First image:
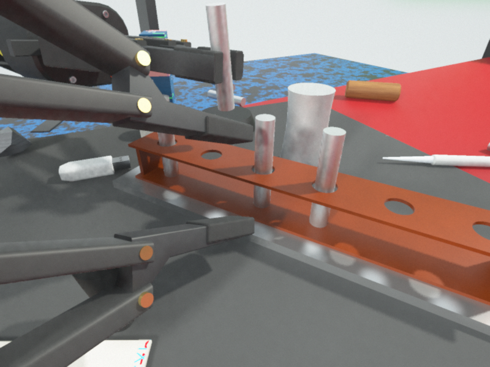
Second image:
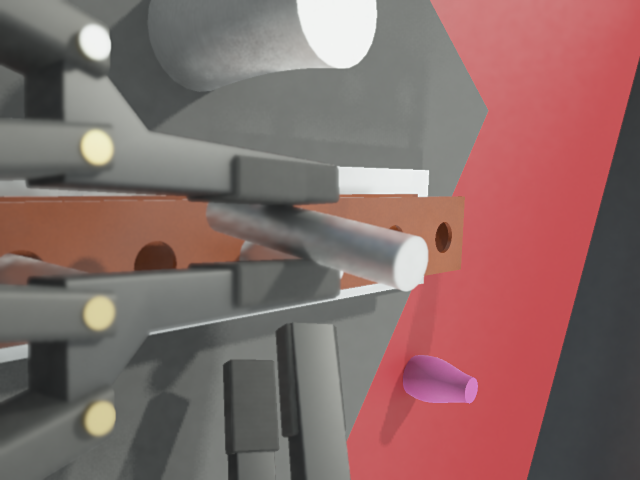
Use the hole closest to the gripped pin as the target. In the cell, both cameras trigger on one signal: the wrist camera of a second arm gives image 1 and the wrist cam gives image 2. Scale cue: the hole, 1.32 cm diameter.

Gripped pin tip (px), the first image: [226, 107]
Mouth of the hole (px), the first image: [211, 154]
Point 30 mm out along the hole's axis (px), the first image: [208, 106]
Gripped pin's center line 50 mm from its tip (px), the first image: [216, 13]
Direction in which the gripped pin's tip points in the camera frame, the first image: [0.06, 0.79, 0.62]
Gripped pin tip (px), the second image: [223, 211]
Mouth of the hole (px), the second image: [155, 266]
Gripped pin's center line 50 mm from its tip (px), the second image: [394, 259]
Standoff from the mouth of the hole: 2.48 cm
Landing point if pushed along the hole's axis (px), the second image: [161, 205]
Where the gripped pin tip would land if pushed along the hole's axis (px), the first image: [227, 145]
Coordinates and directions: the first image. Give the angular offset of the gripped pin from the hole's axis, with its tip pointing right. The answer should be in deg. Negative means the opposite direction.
4.2
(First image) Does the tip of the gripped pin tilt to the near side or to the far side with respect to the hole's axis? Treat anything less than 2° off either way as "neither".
Far side
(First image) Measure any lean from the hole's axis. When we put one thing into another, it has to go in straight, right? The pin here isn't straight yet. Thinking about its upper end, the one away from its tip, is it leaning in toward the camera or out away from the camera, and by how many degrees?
In toward the camera, 5.0 degrees.
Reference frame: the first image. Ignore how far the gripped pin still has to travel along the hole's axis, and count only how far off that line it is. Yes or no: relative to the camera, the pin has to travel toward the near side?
Yes
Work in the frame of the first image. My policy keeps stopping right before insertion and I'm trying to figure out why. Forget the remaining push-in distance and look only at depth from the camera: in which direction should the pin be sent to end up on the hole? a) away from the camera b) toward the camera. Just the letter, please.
b
